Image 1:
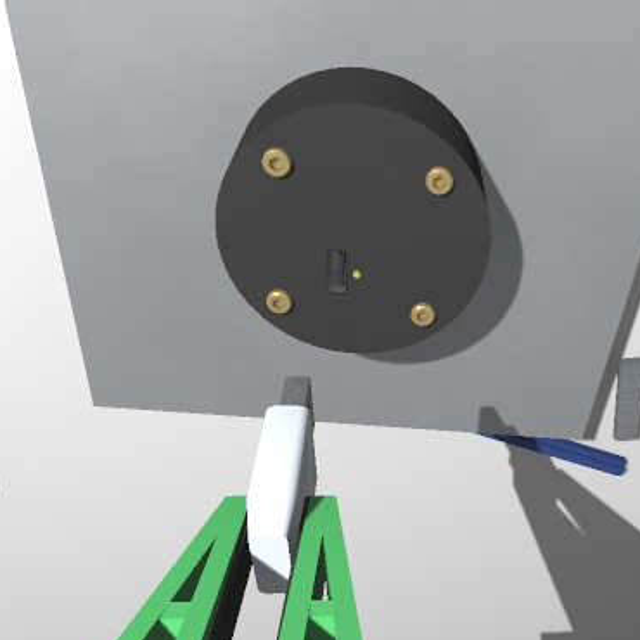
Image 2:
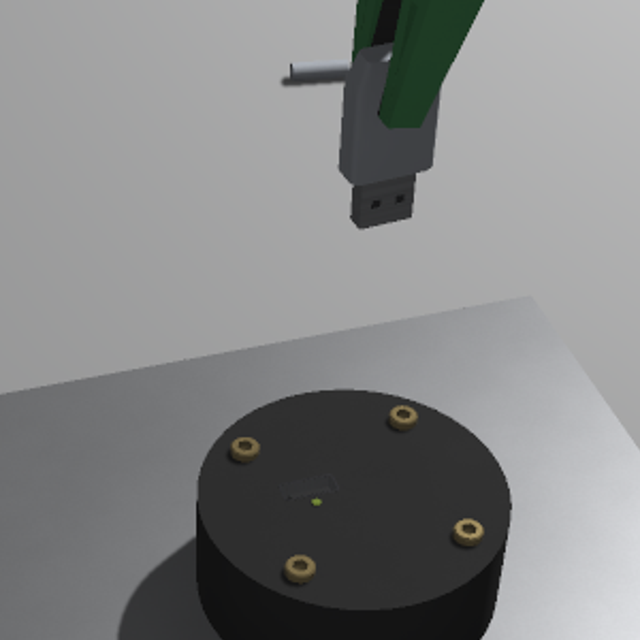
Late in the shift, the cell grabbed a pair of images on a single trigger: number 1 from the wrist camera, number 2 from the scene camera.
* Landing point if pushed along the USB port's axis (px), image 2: (358, 470)
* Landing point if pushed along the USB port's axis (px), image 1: (330, 227)
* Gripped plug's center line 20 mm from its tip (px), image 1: (287, 476)
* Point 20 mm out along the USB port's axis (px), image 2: (313, 422)
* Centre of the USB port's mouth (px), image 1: (337, 272)
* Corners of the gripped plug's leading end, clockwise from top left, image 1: (285, 375), (310, 375), (314, 425), (291, 425)
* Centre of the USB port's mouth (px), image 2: (308, 487)
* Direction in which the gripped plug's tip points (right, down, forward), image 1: [-0.06, -0.65, 0.76]
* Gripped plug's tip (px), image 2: (380, 218)
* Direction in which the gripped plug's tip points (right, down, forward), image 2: [-0.01, 0.74, 0.67]
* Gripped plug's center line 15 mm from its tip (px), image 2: (386, 156)

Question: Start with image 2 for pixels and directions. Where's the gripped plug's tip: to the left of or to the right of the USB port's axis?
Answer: Right

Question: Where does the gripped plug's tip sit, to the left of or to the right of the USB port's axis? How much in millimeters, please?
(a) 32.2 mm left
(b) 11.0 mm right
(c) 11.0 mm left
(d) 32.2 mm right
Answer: b
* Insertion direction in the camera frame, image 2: [-0.01, 0.74, 0.67]

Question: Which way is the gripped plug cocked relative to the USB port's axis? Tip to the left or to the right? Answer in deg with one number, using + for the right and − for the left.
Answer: 0
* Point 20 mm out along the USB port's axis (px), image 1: (331, 312)
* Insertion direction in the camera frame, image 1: [-0.06, -0.65, 0.76]

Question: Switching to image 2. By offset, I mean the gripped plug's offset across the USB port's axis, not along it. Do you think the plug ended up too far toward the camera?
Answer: No

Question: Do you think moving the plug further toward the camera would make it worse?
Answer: No

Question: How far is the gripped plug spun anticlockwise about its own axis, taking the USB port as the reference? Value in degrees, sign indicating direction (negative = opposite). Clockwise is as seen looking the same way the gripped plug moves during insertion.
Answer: 5

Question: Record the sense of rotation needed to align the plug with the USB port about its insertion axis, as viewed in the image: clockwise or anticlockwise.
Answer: clockwise
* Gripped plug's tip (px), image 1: (300, 401)
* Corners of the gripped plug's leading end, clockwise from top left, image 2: (349, 218), (402, 206), (412, 218), (358, 230)

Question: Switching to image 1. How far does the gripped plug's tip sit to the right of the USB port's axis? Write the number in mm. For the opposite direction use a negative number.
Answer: -3.5

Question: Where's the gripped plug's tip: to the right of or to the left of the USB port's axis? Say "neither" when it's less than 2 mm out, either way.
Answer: Left
